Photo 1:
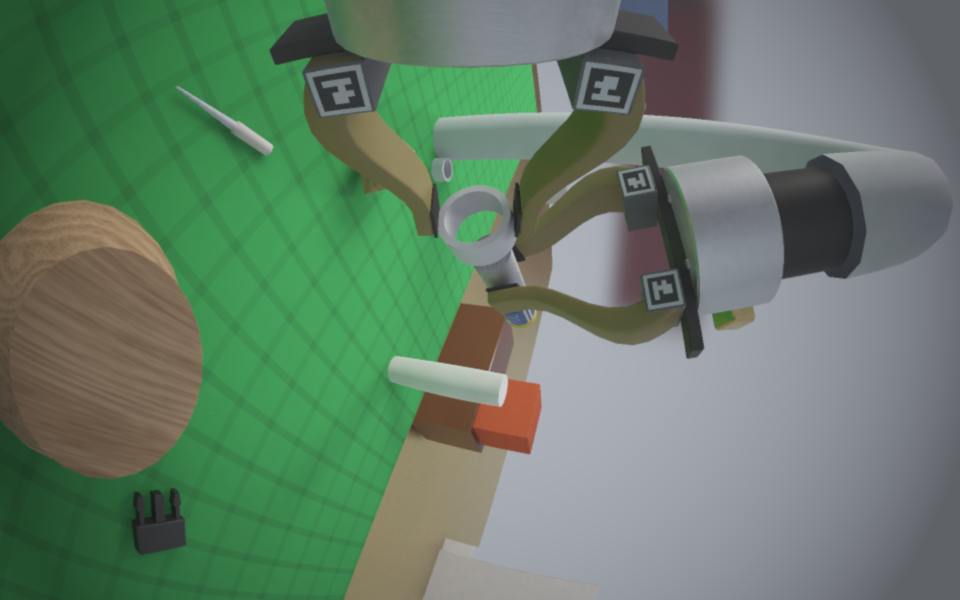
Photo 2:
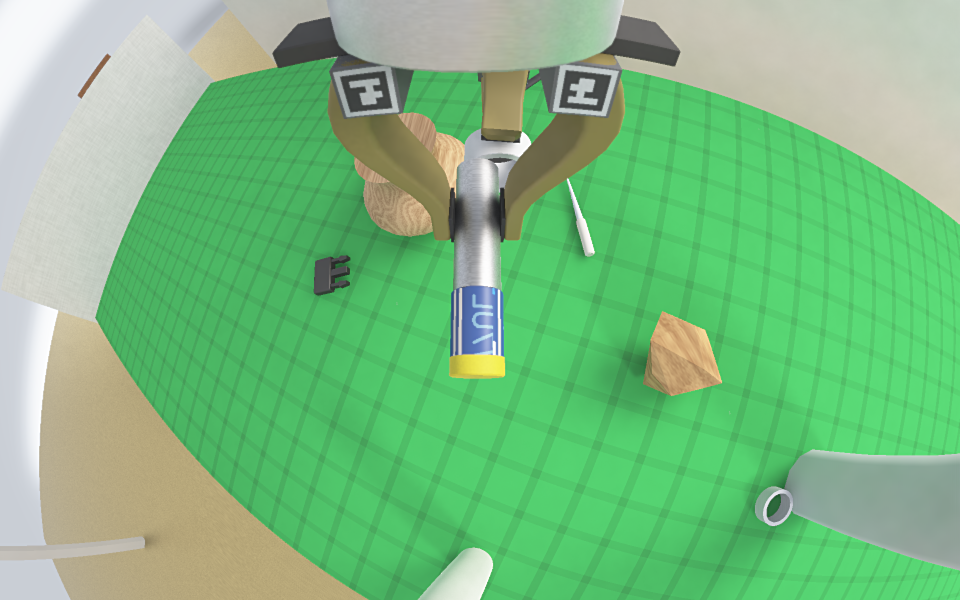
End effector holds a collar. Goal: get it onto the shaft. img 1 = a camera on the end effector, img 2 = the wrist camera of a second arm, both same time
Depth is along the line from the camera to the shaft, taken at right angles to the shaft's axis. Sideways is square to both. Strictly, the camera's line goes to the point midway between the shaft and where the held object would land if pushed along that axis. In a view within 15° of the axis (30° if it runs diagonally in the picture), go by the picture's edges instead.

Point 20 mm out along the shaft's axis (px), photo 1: (479, 231)
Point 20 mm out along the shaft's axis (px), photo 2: (477, 138)
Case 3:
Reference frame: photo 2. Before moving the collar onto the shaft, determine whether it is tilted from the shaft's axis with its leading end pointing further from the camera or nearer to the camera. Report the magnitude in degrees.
0 degrees
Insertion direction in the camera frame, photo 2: [0.00, 0.96, -0.27]
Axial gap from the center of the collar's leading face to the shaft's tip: 0.2 mm
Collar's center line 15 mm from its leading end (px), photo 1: (474, 218)
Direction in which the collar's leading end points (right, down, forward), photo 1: [0.25, 0.33, 0.91]
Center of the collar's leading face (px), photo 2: (498, 174)
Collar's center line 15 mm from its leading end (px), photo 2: (497, 150)
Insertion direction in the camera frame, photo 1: [0.25, 0.33, 0.91]
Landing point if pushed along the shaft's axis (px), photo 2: (498, 174)
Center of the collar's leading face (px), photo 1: (482, 234)
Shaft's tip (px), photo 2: (477, 170)
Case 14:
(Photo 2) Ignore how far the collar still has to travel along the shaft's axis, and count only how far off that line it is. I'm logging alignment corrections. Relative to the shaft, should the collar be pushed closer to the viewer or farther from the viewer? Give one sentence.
It should be pushed closer to the viewer.
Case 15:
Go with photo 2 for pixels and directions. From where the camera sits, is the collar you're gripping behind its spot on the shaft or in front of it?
Behind
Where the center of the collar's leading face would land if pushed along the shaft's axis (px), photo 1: (482, 234)
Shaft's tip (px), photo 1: (490, 252)
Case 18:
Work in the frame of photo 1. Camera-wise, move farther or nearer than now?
Nearer
